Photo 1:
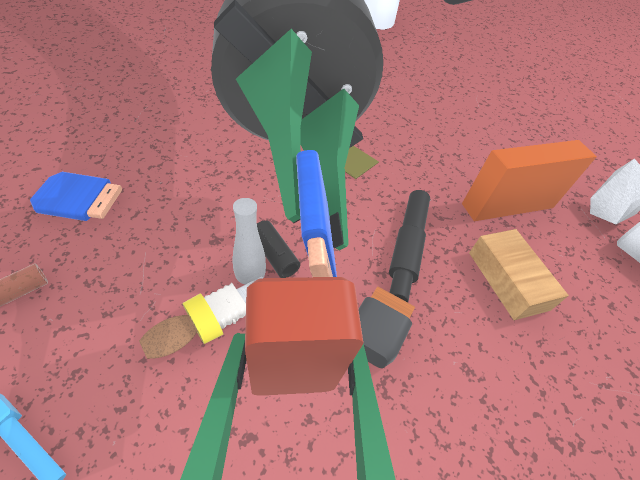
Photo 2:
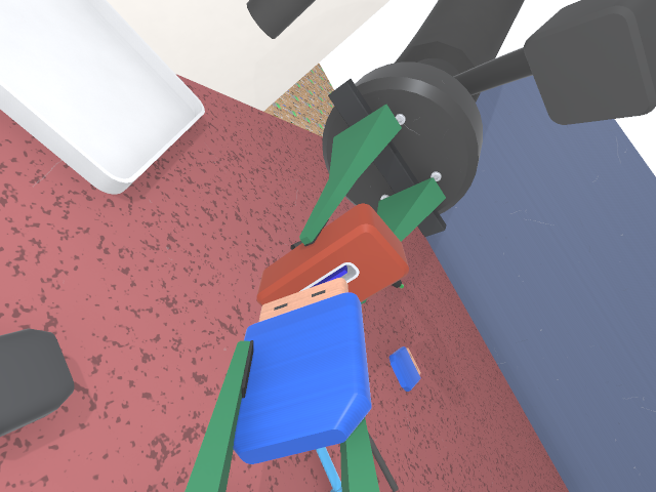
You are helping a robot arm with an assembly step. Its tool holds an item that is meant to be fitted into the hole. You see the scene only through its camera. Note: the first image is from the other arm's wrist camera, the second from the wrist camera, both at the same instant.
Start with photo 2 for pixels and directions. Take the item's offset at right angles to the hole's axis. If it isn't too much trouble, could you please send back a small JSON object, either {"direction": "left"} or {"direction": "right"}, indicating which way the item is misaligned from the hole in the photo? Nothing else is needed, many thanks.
{"direction": "left"}
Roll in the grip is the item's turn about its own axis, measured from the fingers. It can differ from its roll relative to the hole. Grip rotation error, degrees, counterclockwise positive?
+30°
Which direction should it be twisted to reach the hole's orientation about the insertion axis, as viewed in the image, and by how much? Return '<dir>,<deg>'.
counterclockwise,14
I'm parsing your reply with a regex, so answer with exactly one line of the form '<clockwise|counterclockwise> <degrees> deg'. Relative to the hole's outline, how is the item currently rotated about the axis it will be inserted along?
clockwise 14 deg
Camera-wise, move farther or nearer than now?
Farther
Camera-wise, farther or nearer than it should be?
Nearer
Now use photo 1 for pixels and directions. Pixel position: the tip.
(323, 286)
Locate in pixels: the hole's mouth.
(301, 320)
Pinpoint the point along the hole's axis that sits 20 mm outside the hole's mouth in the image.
(298, 261)
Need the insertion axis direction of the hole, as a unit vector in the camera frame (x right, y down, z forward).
[0.07, 0.83, -0.55]
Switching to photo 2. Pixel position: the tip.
(303, 296)
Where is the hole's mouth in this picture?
(319, 289)
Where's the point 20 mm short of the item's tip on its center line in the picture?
(299, 345)
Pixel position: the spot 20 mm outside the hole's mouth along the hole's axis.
(318, 331)
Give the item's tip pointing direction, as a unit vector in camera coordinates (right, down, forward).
[0.02, -0.54, 0.84]
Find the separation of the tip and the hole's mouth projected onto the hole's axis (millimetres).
10.8
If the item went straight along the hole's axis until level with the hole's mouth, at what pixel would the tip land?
(305, 275)
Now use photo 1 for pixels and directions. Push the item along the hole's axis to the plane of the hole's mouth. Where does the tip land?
(327, 318)
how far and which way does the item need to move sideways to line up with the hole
7.5 mm left
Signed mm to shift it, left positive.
7.5 mm
